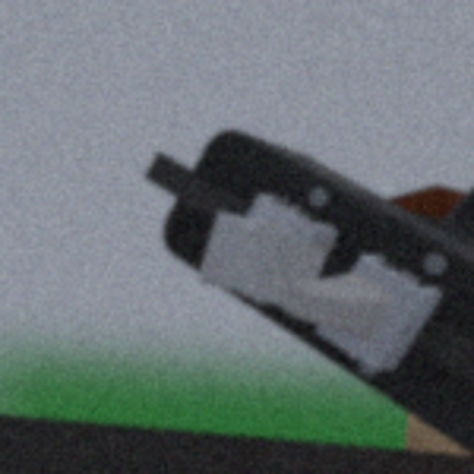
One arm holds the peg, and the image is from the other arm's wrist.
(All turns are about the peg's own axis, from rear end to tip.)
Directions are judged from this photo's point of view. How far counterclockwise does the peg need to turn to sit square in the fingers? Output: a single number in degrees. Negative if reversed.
-15.8
